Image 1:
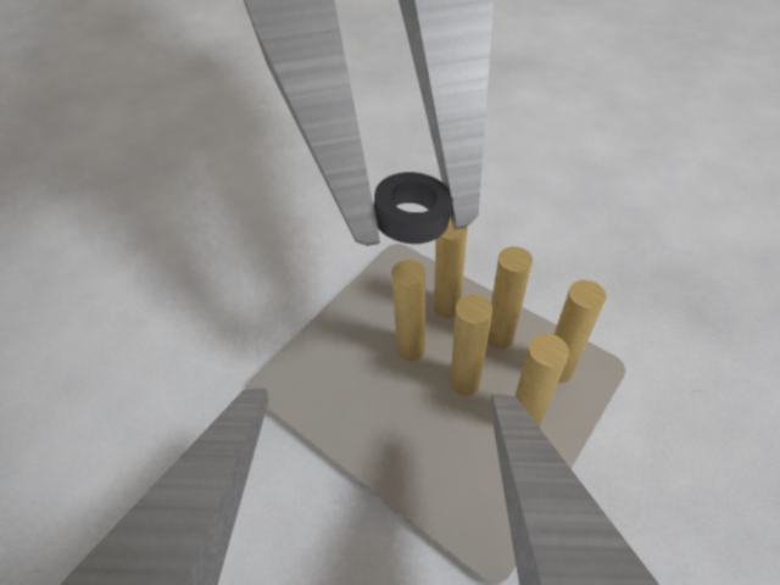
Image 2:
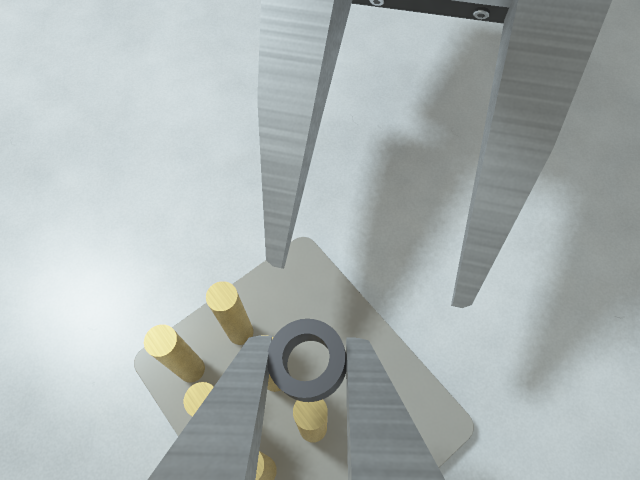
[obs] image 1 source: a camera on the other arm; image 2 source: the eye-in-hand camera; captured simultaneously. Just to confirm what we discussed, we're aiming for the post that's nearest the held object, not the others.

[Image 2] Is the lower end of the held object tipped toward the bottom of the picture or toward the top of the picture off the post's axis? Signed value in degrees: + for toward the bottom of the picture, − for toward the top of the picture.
0
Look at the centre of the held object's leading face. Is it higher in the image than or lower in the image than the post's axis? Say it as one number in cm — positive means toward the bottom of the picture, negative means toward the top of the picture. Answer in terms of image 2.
-0.7
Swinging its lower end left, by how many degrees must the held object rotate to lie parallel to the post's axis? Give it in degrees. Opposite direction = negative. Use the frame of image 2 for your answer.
+7
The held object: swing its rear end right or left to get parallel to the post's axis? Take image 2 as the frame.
right
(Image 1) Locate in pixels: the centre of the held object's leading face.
[410, 218]
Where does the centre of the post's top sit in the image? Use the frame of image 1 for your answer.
[408, 272]
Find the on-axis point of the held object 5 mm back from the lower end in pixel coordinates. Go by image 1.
[413, 199]
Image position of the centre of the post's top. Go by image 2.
[310, 411]
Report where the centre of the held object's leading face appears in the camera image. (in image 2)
[309, 363]
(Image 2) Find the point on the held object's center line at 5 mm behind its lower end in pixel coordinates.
[306, 357]
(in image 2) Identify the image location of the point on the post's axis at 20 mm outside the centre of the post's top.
[308, 399]
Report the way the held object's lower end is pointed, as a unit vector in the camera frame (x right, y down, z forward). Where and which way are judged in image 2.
[0.13, 0.43, 0.89]
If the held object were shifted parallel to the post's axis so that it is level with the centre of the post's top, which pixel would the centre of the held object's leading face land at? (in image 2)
[312, 384]
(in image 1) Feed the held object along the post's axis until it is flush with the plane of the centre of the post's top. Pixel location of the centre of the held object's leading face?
[413, 292]
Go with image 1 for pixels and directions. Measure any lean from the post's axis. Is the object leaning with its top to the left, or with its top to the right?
Top to the right
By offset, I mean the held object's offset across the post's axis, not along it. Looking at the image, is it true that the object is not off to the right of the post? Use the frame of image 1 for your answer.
No
